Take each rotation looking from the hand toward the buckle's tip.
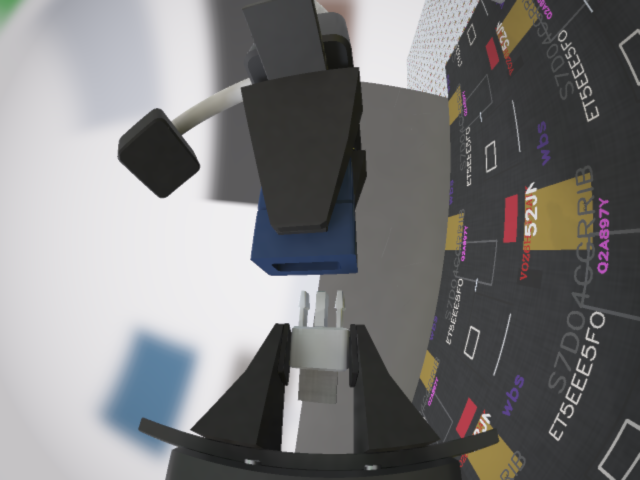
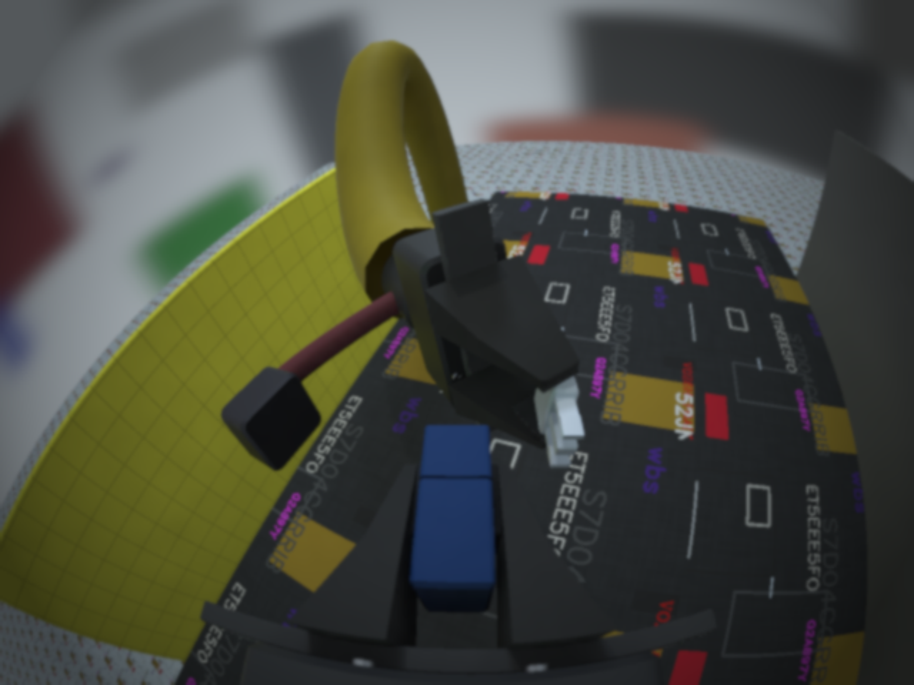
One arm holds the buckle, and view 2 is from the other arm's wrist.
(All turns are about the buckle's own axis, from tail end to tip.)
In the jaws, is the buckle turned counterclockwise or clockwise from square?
Counterclockwise

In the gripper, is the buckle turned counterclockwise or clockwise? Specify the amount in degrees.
12 degrees counterclockwise
